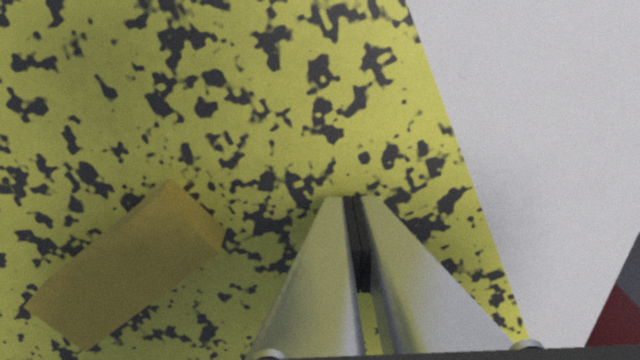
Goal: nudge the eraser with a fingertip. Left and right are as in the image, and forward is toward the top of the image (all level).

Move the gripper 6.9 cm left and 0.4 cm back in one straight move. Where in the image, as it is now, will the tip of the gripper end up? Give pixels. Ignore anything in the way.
(118, 230)

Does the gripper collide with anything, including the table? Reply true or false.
true
